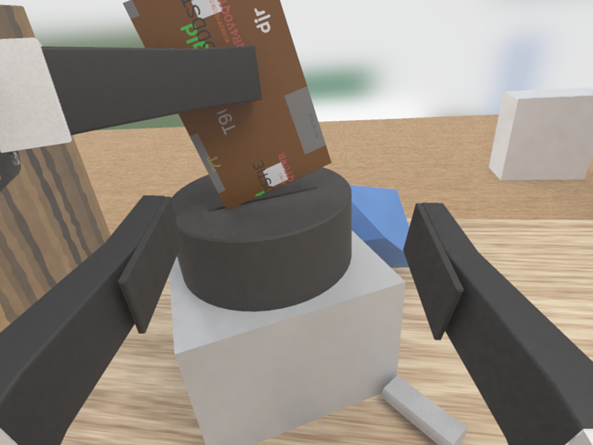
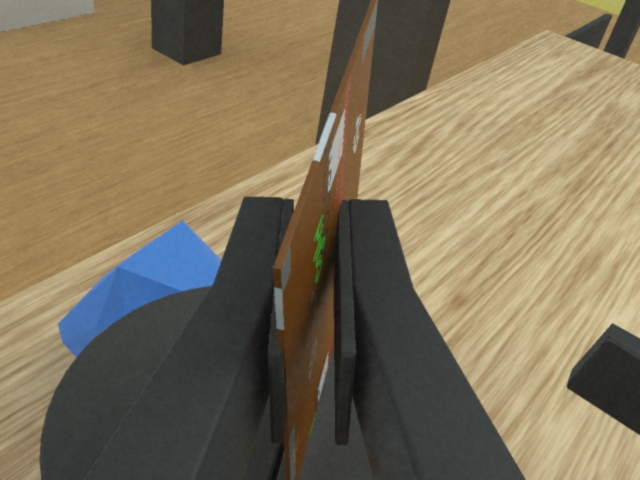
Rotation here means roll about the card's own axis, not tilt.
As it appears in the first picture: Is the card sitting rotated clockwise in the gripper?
Yes
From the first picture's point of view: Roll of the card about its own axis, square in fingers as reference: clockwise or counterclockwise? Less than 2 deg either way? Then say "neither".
Clockwise
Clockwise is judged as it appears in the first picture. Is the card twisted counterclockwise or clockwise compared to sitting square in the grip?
Clockwise
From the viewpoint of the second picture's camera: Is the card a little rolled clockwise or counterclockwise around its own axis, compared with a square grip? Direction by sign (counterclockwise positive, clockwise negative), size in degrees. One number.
-13
